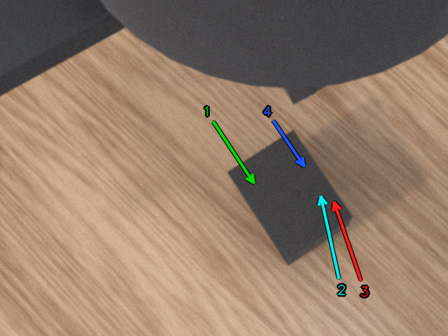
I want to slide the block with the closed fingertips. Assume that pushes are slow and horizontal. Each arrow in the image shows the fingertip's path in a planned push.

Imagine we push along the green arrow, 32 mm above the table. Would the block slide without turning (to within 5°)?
No

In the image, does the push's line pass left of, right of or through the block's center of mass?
Left of it

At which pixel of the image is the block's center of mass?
[290, 200]
